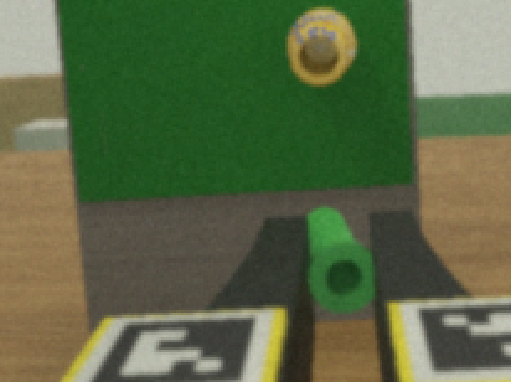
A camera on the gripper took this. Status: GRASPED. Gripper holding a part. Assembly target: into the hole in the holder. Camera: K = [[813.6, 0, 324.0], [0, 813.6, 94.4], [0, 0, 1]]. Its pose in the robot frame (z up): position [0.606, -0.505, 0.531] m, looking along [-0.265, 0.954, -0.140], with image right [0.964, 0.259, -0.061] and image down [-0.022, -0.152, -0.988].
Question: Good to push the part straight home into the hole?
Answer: No. Swing the part's tail end 6° to the left and 4° toward the bottom of the picture, pivoting on its tip. Move the part 1.3 mm to the left and 27.5 mm toward the top of the picture. Then guide it straight in.
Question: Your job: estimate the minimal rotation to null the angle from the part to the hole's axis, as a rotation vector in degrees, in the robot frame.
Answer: [4, 1, -7]
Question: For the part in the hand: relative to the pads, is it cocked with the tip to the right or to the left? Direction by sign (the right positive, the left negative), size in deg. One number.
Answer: -7
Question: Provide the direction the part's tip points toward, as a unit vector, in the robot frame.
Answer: [-0.35, 0.93, -0.06]
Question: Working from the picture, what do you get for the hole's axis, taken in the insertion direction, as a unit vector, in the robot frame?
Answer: [-0.24, 0.97, 0.00]
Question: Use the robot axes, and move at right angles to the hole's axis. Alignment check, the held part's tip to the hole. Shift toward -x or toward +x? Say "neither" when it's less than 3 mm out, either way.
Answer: neither
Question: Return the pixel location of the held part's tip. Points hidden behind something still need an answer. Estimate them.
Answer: [324, 228]
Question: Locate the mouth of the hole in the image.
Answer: [319, 56]
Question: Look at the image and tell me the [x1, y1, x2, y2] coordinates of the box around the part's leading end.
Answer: [303, 207, 345, 249]
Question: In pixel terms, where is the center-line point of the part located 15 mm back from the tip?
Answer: [333, 251]
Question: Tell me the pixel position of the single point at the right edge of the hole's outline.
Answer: [338, 56]
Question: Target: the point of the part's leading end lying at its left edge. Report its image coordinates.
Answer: [303, 228]
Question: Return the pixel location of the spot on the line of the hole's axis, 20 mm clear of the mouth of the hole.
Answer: [316, 68]
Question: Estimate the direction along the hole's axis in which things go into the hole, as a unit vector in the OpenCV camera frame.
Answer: [0.02, -0.14, 0.99]
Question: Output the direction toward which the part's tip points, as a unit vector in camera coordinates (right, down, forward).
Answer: [-0.09, -0.07, 0.99]
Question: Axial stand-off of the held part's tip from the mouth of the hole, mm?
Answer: Can't tell exactly when looking along the axis: roughly 8 to 24 mm. A side view would settle it.
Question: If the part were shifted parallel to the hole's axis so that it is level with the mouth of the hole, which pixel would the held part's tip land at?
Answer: [325, 196]
